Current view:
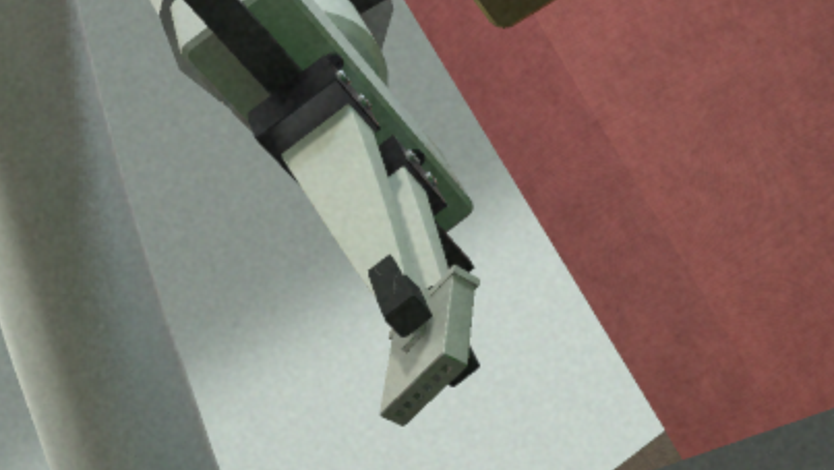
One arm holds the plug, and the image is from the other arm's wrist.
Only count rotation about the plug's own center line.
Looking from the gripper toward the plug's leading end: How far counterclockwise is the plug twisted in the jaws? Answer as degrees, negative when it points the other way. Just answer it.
-20
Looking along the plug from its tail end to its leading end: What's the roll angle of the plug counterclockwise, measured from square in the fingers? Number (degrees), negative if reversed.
-20
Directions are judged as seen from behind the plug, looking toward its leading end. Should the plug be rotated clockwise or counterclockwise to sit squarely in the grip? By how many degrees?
Counterclockwise, 20°
